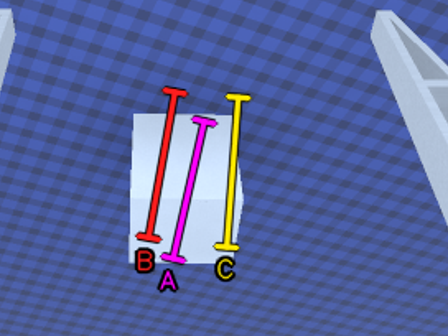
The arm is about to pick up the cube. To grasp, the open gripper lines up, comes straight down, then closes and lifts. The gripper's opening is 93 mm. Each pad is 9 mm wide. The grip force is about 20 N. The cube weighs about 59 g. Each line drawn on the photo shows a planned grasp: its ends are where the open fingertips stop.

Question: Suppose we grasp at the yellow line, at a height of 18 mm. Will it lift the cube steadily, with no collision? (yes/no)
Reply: yes
